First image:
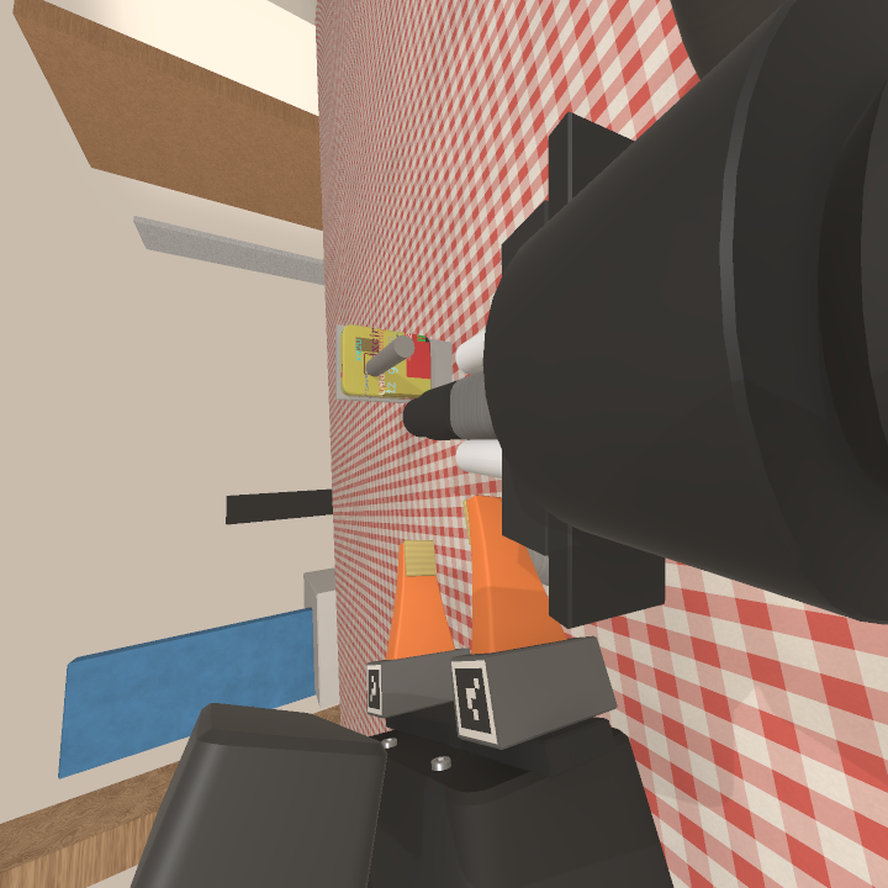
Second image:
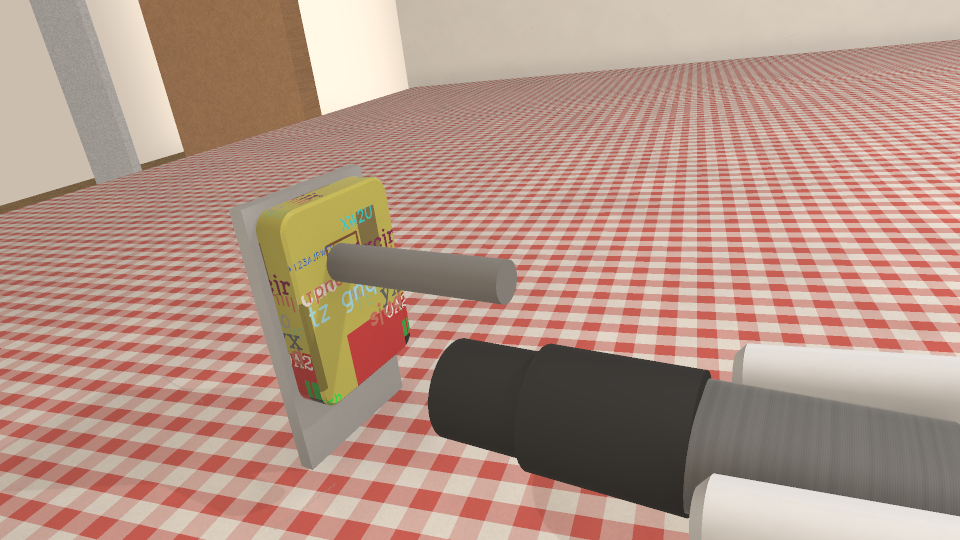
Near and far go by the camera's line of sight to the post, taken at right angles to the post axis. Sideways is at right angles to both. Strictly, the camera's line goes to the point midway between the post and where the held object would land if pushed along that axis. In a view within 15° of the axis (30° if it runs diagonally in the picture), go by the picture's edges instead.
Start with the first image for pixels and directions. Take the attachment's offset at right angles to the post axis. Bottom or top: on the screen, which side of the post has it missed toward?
bottom
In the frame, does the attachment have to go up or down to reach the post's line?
It has to go up in the frame.
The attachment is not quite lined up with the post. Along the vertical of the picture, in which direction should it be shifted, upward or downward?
Upward
